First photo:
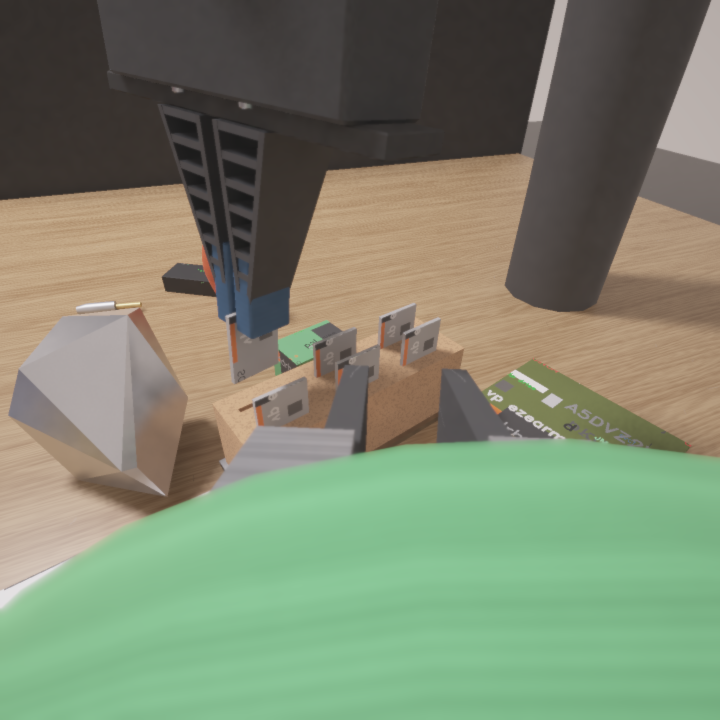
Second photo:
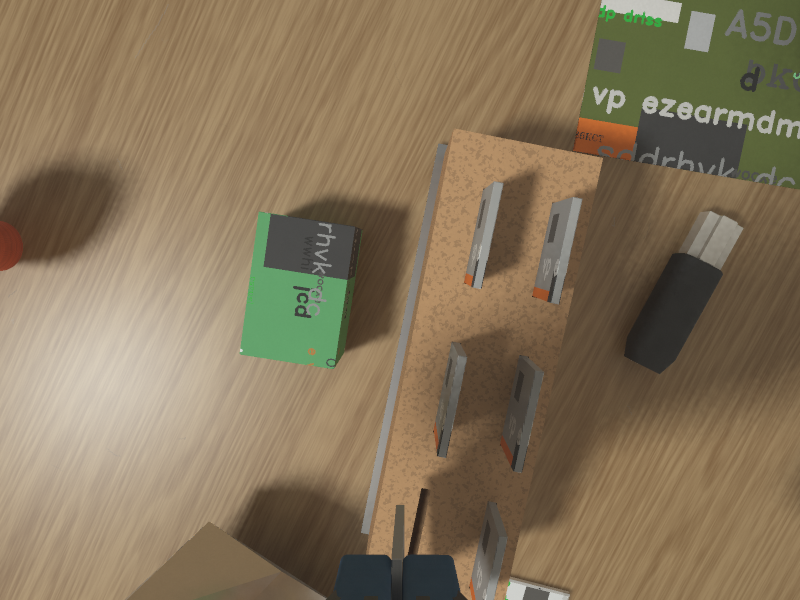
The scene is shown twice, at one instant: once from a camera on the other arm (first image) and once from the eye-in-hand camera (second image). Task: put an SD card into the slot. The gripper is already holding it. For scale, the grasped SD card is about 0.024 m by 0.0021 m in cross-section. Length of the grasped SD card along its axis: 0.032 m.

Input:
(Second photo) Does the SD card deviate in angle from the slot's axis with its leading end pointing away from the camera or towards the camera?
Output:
Away
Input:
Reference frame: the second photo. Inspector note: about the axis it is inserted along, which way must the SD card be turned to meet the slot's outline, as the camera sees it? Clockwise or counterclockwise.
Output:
clockwise
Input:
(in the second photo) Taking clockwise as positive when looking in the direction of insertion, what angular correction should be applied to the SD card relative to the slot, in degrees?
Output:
11°
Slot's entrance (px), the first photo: (264, 399)
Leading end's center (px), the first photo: (256, 372)
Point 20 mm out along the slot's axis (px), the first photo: (259, 364)
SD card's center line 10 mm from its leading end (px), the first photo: (255, 353)
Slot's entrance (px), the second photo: (417, 532)
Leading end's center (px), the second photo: (400, 554)
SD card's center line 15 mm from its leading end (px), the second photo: (398, 581)
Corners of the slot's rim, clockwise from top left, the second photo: (421, 487), (430, 489), (412, 577), (403, 575)
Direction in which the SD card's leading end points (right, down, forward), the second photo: [0.02, 0.01, 1.00]
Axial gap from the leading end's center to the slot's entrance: 12.9 mm
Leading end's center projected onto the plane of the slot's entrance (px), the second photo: (400, 529)
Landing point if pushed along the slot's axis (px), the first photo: (259, 394)
